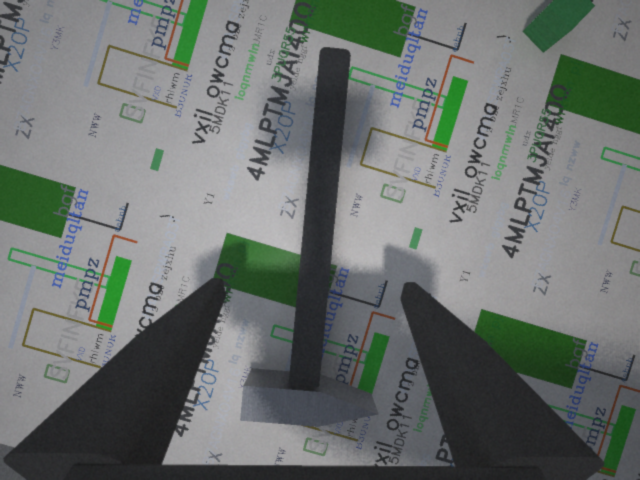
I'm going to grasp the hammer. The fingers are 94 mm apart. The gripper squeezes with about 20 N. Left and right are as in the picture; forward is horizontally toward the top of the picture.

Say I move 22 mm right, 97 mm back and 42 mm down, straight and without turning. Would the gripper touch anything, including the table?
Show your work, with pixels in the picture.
Path of the gripper's tip: (313, 289) to (346, 416)
Height above the table: 54 mm to 12 mm
After 73 mm, a finger hits the hammer at (260, 387).
Answer: Yes.
